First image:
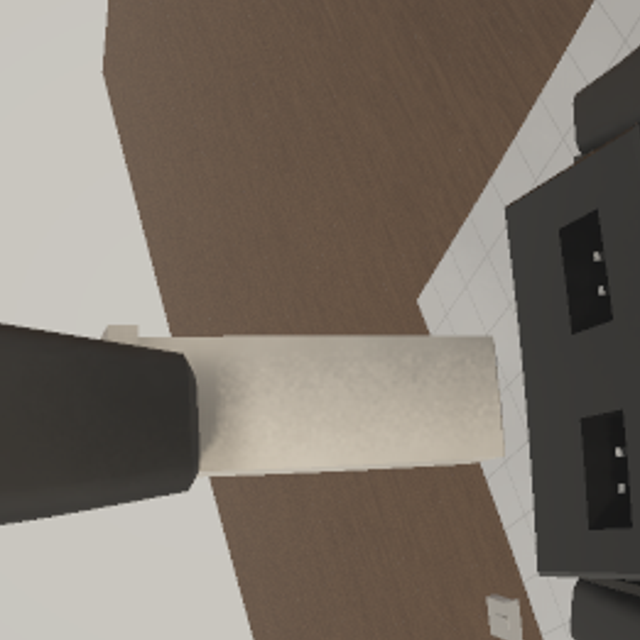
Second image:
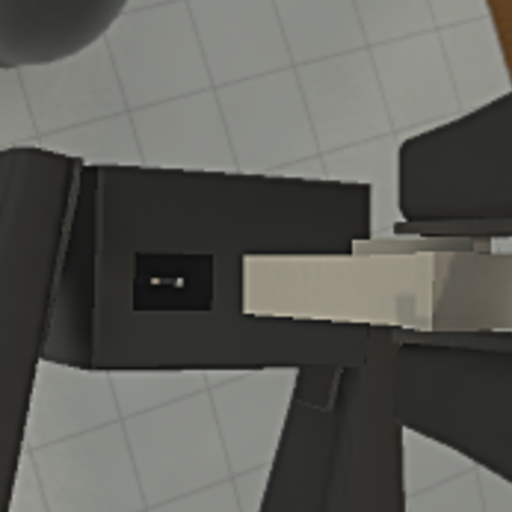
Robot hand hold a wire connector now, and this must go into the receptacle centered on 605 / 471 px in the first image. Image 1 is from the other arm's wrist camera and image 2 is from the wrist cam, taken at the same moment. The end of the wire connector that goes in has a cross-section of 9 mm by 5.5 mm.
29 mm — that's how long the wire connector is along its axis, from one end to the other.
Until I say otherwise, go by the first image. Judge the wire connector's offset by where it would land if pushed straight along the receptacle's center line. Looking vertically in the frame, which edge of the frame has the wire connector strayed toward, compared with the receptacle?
The top edge
